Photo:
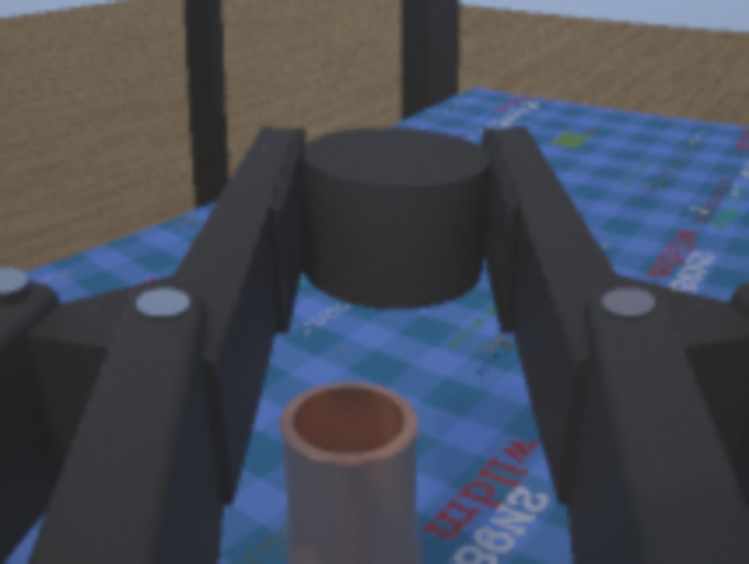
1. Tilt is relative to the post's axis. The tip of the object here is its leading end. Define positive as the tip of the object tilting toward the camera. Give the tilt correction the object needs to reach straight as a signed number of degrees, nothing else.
-3
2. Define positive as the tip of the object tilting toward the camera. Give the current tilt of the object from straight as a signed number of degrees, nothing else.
3
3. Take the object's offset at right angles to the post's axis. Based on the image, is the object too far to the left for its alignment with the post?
No
